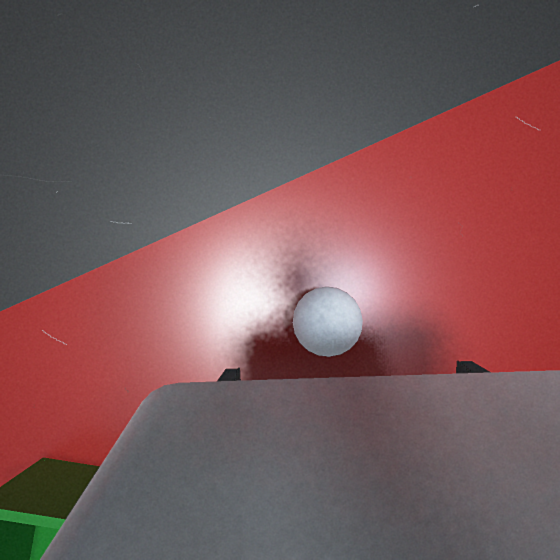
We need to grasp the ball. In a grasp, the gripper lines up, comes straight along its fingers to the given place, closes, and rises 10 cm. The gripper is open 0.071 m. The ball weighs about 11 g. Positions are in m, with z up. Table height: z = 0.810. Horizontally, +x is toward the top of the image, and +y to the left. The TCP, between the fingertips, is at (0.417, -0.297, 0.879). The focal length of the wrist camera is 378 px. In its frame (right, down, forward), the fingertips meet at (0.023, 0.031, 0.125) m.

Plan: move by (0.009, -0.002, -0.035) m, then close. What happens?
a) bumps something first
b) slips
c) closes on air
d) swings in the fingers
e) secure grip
c

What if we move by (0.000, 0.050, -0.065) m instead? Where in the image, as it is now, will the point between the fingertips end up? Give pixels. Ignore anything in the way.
(224, 347)

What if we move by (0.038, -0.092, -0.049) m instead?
(526, 270)

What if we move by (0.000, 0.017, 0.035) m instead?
(302, 407)
